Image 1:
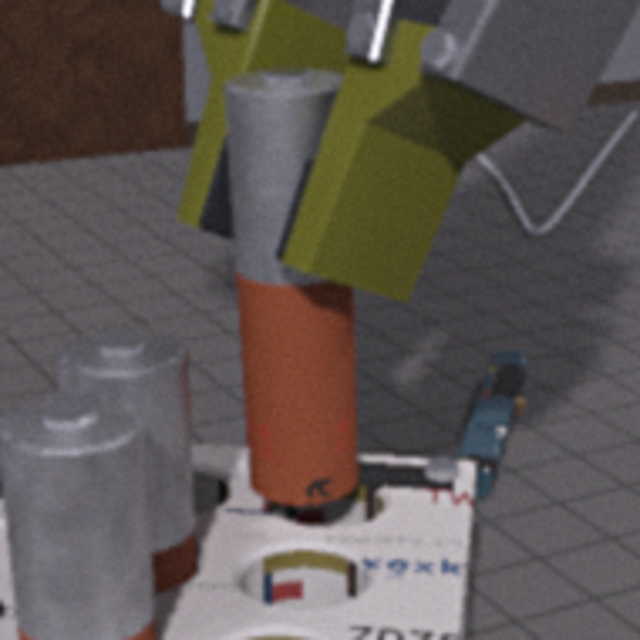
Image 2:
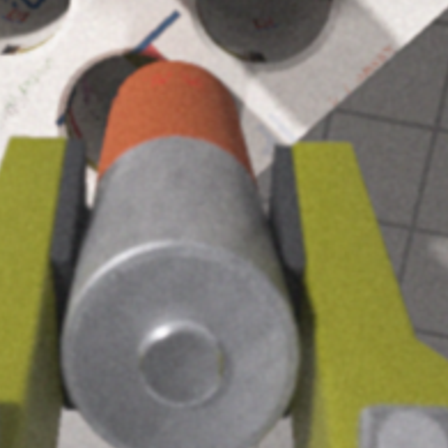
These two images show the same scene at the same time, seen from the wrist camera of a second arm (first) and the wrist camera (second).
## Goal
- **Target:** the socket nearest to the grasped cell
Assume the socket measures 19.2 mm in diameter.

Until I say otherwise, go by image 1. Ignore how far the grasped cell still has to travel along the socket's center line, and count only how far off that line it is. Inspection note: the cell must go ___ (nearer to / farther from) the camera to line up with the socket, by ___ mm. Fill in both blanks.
Nearer to, 4.9 mm
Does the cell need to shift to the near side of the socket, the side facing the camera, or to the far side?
near
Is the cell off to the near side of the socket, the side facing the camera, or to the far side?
far
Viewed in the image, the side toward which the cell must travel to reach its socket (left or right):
Right
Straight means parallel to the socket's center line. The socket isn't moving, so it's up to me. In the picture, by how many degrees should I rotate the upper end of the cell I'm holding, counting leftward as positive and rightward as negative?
-2°
